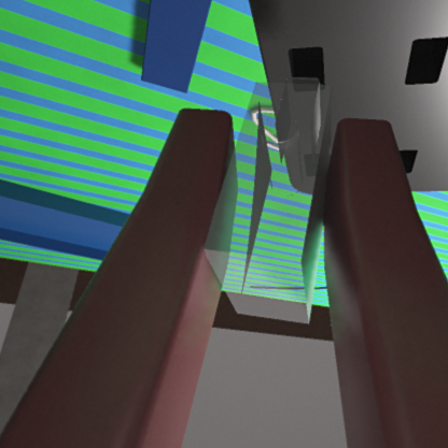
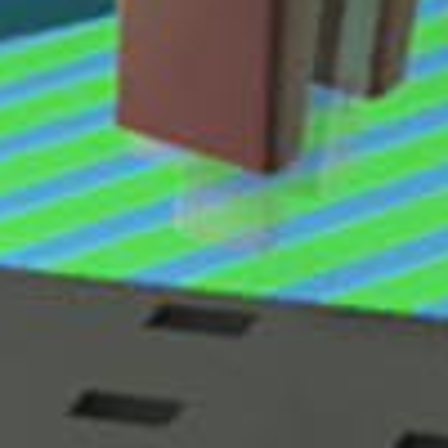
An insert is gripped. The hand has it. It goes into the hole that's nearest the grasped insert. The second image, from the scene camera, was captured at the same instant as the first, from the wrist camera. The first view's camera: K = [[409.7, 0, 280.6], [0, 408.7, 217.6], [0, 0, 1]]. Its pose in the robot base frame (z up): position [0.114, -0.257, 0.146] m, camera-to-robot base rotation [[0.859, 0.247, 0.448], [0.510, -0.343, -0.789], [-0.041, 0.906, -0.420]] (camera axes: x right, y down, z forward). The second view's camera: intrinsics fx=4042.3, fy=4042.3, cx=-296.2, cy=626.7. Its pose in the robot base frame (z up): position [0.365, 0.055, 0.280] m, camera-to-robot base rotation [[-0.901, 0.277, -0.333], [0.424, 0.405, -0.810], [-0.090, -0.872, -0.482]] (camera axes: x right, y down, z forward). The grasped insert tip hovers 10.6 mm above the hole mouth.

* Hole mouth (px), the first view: [307, 70]
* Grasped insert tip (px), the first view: [305, 98]
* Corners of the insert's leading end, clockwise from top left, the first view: [289, 76], [318, 78], [319, 118], [293, 117]
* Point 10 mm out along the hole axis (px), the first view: [306, 108]
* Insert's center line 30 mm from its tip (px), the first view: [276, 233]
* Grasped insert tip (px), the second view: [227, 239]
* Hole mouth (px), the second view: [201, 320]
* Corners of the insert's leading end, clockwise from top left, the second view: [179, 235], [195, 222], [276, 243], [260, 256]
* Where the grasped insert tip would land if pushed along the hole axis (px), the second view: [230, 324]
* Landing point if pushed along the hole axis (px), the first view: [306, 57]

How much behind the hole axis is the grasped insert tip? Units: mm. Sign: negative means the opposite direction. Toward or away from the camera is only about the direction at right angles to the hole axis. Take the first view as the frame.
-3.5

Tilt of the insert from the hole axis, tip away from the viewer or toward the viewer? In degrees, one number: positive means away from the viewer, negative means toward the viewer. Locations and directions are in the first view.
7

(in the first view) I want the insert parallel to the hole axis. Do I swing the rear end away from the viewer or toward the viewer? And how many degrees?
Away, 7 degrees

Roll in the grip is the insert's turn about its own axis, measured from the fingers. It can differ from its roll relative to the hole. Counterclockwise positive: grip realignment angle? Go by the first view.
-8°

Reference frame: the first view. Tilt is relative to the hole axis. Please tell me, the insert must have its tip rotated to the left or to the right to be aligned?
To the left.

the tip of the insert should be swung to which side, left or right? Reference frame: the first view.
left
